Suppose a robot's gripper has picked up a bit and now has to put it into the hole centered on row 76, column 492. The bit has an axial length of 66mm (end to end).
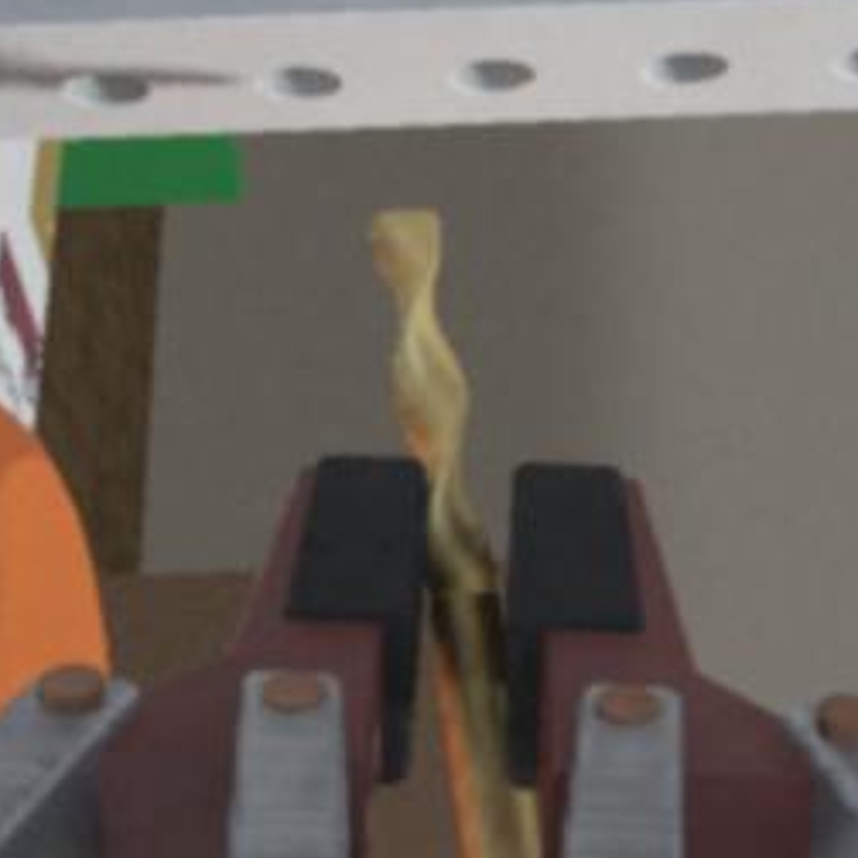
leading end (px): (402, 216)
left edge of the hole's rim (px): (450, 78)
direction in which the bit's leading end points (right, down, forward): [-0.15, -0.95, 0.28]
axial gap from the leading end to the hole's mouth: 14.3 mm
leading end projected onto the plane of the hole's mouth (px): (397, 72)
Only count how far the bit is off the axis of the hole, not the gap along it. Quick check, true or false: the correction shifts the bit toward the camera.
False
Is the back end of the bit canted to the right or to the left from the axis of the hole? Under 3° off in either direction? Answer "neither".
right
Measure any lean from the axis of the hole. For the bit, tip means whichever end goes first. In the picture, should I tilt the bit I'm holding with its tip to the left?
No
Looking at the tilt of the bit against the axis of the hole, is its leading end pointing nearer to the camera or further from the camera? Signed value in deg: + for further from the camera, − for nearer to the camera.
+5
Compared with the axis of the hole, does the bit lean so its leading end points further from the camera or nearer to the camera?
further
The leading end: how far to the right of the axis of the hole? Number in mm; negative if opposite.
-9.0
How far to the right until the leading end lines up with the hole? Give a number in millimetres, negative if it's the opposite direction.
+9.0
